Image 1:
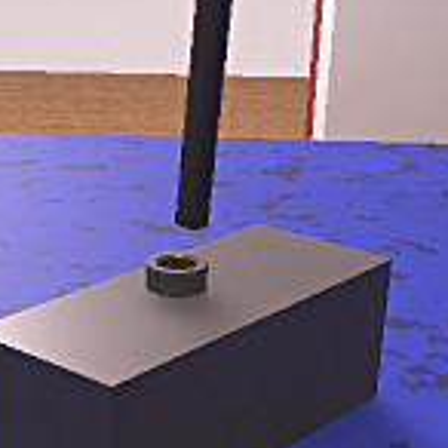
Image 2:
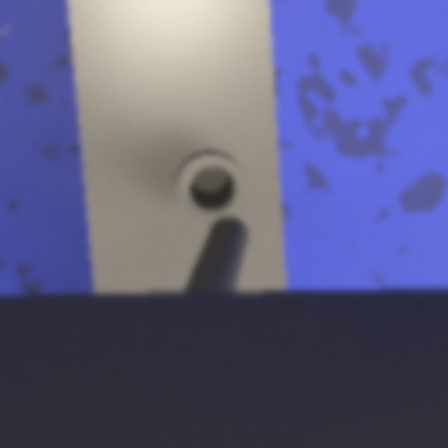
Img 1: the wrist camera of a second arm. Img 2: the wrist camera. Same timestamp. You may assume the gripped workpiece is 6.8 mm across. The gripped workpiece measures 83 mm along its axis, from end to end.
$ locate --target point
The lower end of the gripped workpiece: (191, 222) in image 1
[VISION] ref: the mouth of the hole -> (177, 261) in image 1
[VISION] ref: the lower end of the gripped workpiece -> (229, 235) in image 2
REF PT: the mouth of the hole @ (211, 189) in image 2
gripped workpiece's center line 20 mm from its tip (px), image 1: (201, 125)
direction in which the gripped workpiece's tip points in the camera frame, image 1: [-0.06, 0.82, 0.57]
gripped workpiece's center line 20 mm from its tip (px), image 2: (219, 262)
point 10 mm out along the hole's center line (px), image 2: (213, 201)
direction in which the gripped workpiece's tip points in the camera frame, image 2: [0.12, -0.12, 0.99]
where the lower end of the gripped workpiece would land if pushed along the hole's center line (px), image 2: (227, 227)
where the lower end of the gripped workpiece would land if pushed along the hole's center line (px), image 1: (190, 250)
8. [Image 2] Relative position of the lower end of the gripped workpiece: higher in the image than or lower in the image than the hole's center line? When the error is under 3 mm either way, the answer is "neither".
lower
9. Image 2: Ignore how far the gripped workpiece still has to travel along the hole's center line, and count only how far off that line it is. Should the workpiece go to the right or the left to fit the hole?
It should go to the left.
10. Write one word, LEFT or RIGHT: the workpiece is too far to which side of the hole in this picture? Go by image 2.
RIGHT
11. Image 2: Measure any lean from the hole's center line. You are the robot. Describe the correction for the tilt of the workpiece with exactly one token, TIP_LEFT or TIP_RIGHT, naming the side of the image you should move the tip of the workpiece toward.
TIP_LEFT
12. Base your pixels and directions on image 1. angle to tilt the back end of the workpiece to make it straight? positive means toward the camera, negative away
-6°
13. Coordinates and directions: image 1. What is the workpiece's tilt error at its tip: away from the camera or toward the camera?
The tip is off by 6° away from the camera.
